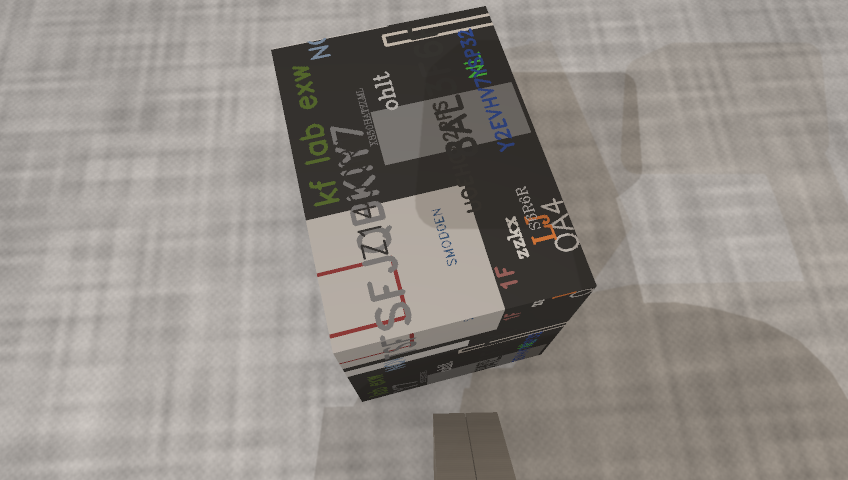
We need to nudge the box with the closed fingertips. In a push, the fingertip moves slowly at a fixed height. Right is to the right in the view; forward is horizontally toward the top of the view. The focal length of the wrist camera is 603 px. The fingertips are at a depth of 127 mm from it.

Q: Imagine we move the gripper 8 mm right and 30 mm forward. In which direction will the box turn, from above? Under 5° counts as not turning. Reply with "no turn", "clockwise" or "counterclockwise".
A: counterclockwise
